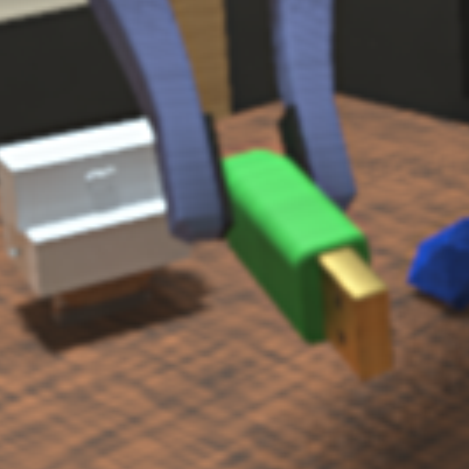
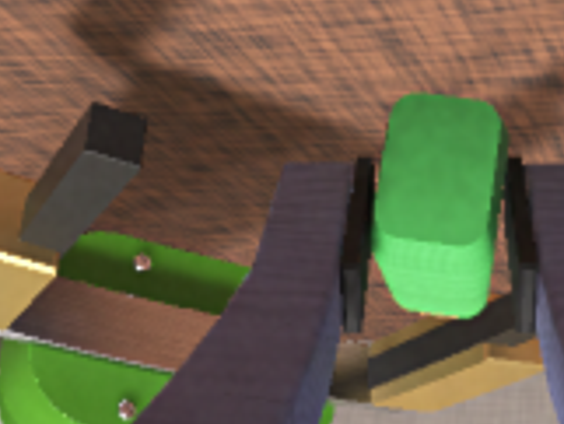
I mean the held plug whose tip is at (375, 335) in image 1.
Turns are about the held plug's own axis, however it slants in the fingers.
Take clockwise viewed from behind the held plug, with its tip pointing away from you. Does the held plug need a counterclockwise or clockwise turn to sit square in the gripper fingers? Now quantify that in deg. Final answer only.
counterclockwise, 8.2°
